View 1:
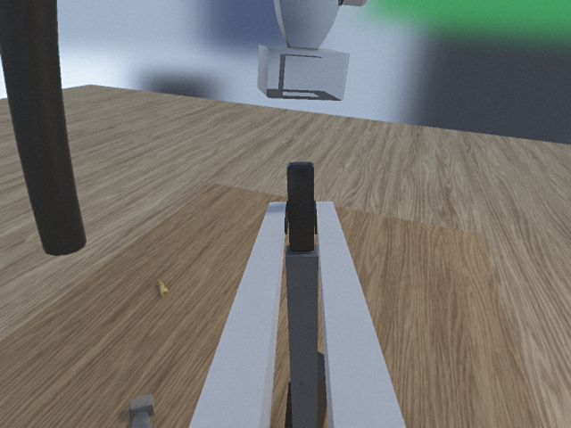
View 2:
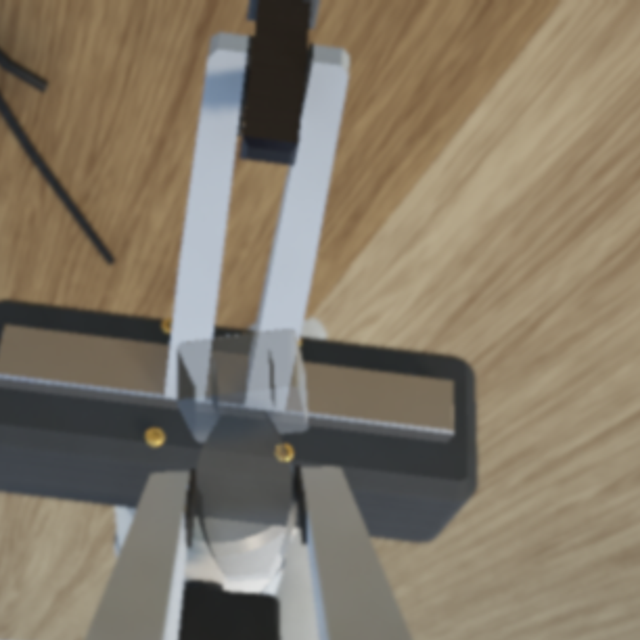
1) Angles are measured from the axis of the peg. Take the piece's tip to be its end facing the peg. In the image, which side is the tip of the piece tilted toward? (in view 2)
Left
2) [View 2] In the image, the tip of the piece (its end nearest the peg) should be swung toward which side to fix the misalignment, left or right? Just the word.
right
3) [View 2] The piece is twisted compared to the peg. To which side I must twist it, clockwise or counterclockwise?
Clockwise
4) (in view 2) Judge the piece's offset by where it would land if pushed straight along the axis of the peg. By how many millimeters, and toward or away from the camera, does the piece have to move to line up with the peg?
18.9 mm toward the camera.
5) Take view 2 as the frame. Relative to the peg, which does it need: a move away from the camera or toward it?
toward
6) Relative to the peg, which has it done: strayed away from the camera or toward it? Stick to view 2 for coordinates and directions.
away
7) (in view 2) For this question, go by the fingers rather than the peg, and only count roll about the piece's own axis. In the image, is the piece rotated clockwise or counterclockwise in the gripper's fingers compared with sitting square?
counterclockwise
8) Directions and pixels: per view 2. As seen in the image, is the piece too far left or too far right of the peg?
Too far left
